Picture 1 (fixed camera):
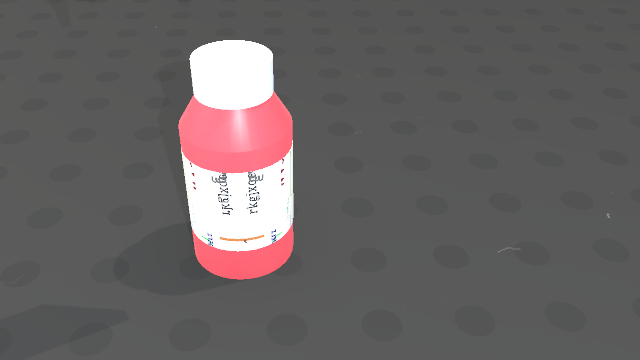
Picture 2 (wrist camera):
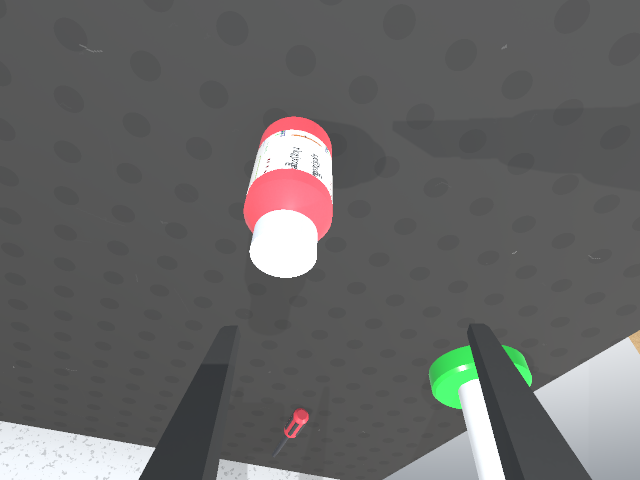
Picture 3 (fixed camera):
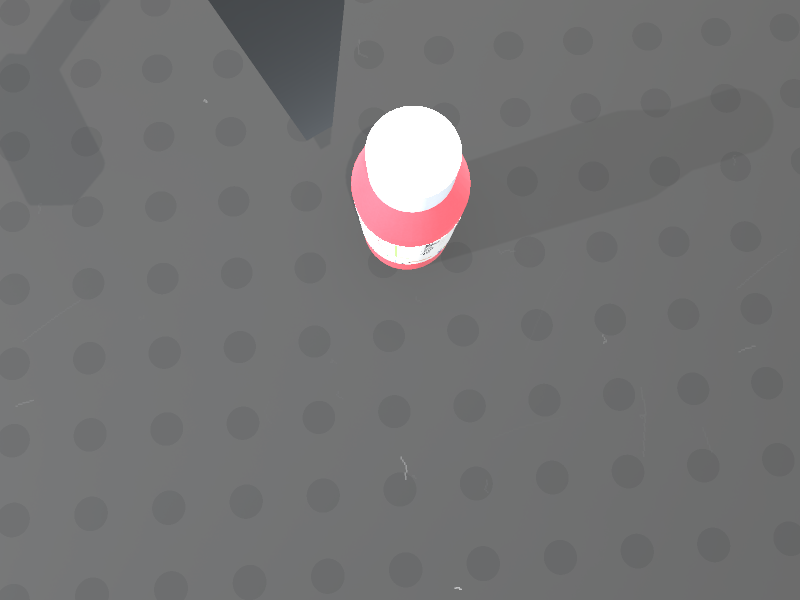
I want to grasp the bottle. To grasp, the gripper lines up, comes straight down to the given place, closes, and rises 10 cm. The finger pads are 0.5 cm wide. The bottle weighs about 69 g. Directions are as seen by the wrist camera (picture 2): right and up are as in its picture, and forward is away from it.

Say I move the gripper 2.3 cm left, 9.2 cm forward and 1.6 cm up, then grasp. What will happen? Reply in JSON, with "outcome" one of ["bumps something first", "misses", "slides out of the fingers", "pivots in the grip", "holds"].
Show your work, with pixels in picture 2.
Open fingertips: (229, 256) and (353, 254)
Their height above the table: 6.1 cm
Way in: clear.
Between the pads: nothing. They close 0.2 cm to the side of it.
Answer: {"outcome": "misses"}
